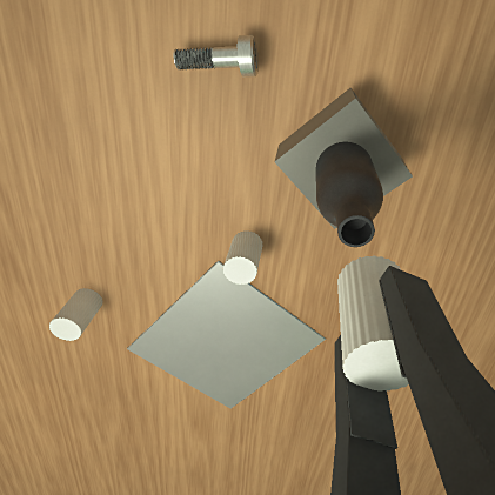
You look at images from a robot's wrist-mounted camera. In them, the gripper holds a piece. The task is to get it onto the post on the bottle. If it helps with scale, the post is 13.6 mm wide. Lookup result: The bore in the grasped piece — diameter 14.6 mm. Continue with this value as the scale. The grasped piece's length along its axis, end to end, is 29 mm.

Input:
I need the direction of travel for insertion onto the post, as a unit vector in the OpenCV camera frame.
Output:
[0.01, -0.47, 0.88]

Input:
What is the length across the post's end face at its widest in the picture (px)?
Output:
37

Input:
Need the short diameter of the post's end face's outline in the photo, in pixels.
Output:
31

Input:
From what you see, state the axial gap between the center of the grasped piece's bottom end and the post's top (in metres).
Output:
0.0285

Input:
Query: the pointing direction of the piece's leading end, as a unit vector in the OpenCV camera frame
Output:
[0.02, -0.55, 0.84]

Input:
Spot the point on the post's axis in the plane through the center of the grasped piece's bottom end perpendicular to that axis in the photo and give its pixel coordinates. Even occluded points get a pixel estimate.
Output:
[365, 280]

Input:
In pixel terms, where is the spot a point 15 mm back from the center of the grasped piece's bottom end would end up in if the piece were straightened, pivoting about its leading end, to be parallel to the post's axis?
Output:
[377, 316]

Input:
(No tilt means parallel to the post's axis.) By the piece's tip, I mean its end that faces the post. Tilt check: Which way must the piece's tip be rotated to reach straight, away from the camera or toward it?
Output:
The tip must be rotated 5° away from the camera.

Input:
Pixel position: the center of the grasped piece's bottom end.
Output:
[370, 281]

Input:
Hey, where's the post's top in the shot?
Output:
[356, 232]

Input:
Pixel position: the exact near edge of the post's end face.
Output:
[353, 216]

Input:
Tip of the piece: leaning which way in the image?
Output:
Right

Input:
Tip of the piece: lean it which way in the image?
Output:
Left

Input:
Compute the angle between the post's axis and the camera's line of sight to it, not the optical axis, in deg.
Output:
32

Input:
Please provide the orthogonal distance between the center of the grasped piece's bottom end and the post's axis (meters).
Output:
0.0014
